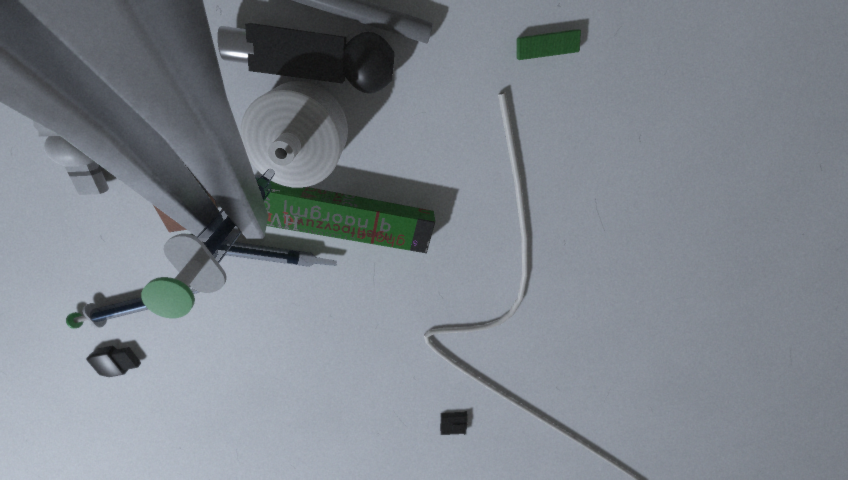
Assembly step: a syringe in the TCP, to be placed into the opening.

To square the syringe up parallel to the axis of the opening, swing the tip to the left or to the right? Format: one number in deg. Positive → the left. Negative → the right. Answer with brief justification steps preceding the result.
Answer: Tip at x=270, y=172
50 mm back along its center line: x=229, y=222
If it were straight, that would be at x=226, y=224
The difference has a component of 3.5 px to the right
At about 3.15 px/mm, that's 3.5 / 3.15 = 1.1 mm
Its tail end leans asin(1.1 / 50) = 1° that way, so its tip points to the left
So: -1
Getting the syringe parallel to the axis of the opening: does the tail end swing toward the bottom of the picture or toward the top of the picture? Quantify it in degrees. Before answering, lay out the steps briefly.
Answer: Tip at x=270, y=172
50 mm back along its center line: x=229, y=222
If it were straight, that would be at x=226, y=224
The difference has a component of 2.1 px toward the top of the picture
At about 2.85 px/mm, that's 2.1 / 2.85 = 0.7 mm
Its tail end leans asin(0.7 / 50) = 1° that way, so its tip points toward the bottom of the picture
So: down, 1°
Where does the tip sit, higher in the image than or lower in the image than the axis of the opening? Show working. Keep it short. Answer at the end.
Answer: Tip at x=270, y=172, opening at x=280, y=153
Gap along the axis ≈ 7.6 mm
Pushed straight in, it lands at x=275, y=166
Its miss has a component of 13.2 px toward the bottom of the picture
Scale that way ≈ 2.21 px/mm
Offset = 13.2 / 2.21 = 6.0 mm
So: lower
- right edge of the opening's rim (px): x=286, y=153
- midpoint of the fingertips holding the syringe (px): x=235, y=227
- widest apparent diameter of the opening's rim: 13 px
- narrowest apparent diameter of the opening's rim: 11 px
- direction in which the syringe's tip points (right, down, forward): [-0.07, -0.47, 0.88]
